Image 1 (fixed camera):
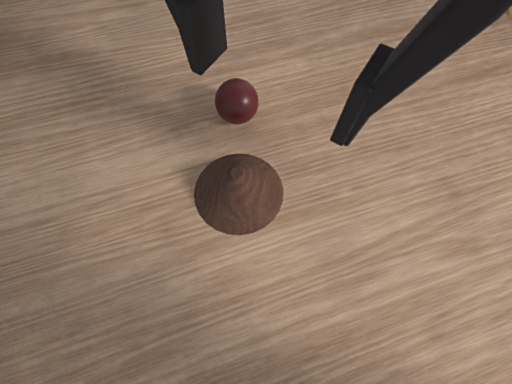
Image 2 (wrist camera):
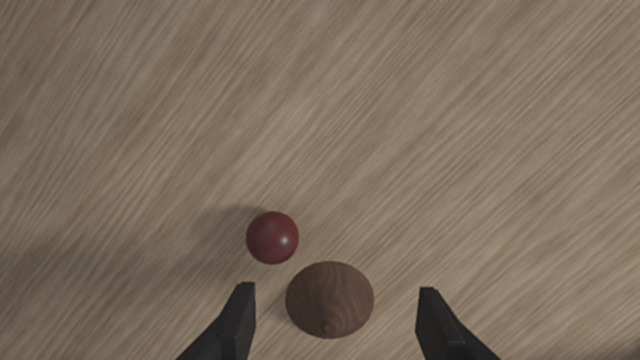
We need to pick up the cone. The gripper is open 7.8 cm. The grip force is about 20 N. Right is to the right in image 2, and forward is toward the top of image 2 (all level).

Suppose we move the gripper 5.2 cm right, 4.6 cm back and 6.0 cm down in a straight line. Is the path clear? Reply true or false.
false
